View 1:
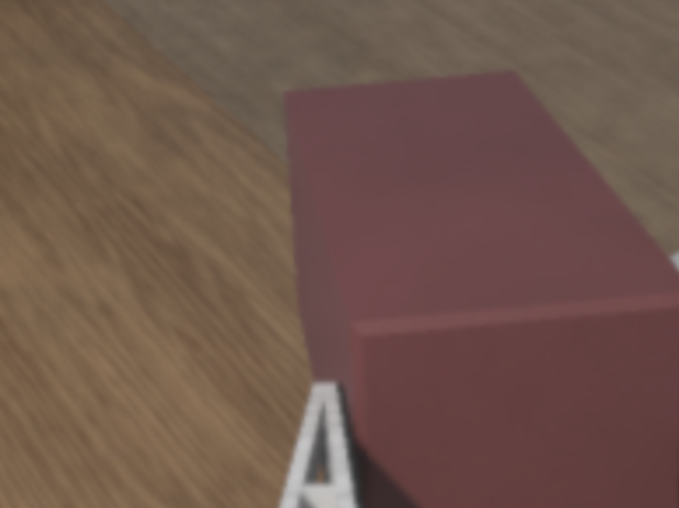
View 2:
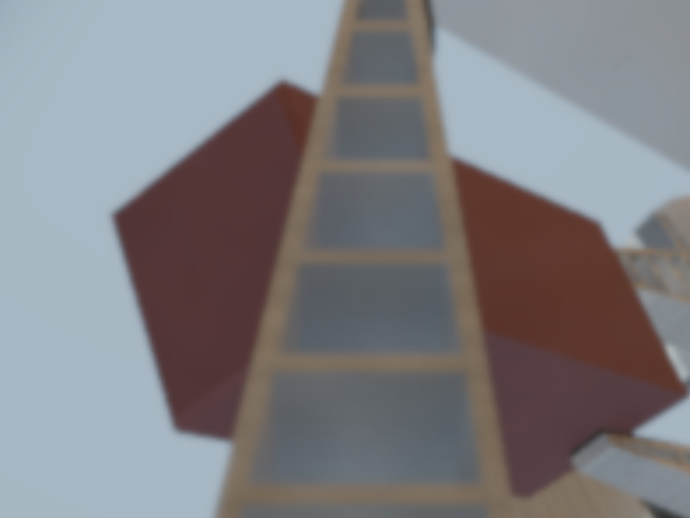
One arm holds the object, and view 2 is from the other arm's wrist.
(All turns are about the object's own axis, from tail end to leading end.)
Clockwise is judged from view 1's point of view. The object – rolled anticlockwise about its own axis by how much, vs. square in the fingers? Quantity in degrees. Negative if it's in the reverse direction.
+5
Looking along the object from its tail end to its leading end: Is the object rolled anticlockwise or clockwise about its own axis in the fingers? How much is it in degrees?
5° anticlockwise
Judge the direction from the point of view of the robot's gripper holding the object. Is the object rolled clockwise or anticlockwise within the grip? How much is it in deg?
5° anticlockwise
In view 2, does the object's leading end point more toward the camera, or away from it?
Toward
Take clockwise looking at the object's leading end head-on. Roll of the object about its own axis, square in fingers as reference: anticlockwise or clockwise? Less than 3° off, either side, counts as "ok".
Clockwise
